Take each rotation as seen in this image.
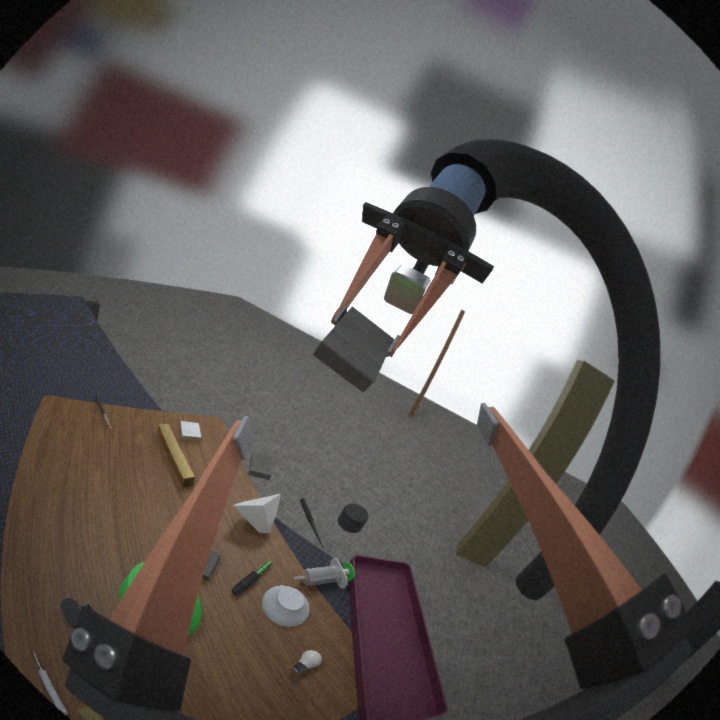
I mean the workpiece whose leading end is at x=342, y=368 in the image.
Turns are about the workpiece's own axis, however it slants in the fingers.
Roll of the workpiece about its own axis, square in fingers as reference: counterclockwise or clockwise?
Clockwise
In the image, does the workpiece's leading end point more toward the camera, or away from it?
Toward
